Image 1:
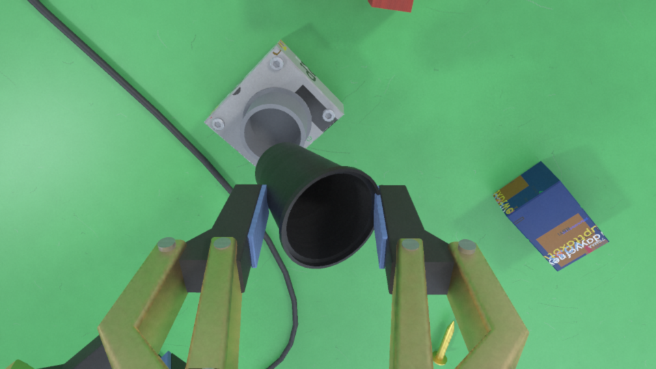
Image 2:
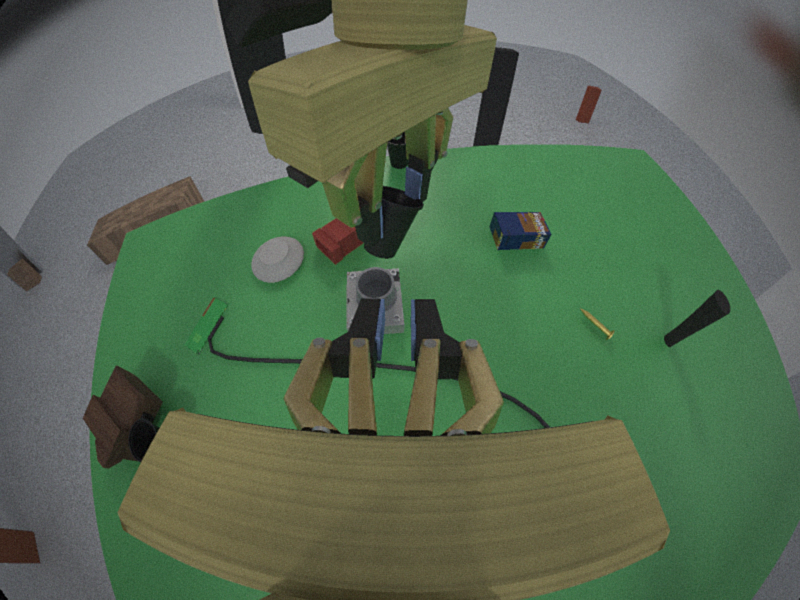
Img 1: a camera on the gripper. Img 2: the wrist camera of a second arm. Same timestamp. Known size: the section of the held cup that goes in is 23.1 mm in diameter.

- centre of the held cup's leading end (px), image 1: (282, 169)
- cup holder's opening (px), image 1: (272, 135)
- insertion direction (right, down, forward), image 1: [0.01, -0.50, 0.87]
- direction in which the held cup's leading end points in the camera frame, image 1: [-0.48, -0.42, 0.77]
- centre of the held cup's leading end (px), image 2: (379, 249)
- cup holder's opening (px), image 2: (374, 283)
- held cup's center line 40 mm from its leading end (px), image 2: (396, 197)
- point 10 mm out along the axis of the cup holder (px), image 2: (373, 275)
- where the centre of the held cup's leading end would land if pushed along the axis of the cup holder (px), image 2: (382, 276)
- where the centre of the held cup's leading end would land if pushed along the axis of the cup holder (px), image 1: (290, 136)
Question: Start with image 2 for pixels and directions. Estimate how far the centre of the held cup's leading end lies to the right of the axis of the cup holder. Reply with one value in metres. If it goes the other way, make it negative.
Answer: 0.0063
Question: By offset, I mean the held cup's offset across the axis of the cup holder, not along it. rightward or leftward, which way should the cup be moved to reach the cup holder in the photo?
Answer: leftward
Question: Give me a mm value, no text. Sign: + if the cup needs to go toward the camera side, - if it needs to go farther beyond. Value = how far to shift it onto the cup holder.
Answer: 5.5
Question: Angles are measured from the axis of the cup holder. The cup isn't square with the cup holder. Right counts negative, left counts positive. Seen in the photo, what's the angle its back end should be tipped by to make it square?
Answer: 20°
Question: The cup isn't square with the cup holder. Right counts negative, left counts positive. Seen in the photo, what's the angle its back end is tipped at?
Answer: -20°
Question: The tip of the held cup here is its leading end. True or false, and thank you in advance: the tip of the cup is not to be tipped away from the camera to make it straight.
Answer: False
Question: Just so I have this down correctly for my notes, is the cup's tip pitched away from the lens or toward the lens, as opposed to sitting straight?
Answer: Toward
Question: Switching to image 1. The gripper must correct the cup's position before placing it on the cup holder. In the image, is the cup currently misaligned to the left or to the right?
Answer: To the right
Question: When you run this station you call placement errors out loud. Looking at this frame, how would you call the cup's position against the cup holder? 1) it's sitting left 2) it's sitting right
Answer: 2
